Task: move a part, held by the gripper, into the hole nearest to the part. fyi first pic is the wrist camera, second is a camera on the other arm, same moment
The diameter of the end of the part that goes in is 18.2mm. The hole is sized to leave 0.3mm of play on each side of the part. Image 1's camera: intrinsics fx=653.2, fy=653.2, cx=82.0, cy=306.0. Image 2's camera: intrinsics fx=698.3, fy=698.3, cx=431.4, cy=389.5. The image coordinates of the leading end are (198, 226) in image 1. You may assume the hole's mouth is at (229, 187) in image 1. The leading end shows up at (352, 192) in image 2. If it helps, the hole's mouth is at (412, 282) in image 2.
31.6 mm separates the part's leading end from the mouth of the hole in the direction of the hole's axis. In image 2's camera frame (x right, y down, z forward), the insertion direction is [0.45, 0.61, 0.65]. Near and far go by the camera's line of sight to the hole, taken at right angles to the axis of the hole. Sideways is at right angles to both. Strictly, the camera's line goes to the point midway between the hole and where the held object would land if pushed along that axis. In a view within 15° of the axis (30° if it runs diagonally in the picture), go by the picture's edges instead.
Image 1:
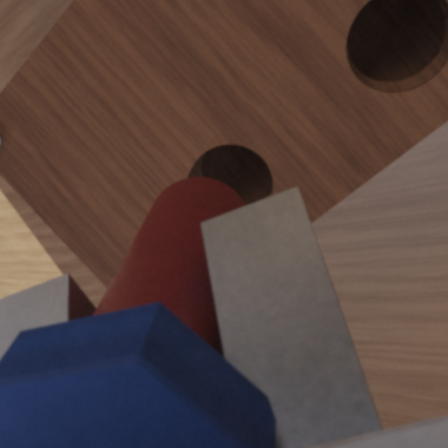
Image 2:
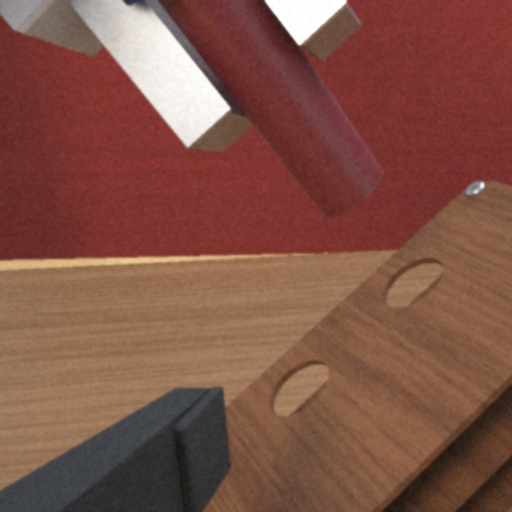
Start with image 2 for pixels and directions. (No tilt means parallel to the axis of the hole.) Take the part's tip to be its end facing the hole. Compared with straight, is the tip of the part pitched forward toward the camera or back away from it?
The tip is pitched forward toward the camera.
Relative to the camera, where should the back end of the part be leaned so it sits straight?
Toward the camera
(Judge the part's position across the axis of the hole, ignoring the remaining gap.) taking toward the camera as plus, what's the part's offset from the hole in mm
+1 mm
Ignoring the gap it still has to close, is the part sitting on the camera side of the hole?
Yes
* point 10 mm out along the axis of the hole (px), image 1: (221, 199)
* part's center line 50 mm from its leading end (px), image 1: (143, 386)
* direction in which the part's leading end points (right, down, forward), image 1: [0.28, -0.47, 0.84]
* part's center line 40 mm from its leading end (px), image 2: (242, 39)
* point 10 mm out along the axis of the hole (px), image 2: (394, 255)
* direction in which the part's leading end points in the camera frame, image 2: [0.51, 0.63, 0.58]
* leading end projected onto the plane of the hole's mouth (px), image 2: (413, 284)
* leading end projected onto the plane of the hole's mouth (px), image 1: (227, 181)
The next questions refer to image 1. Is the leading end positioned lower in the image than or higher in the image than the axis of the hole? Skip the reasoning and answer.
higher
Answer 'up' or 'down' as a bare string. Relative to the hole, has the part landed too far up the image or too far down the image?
up
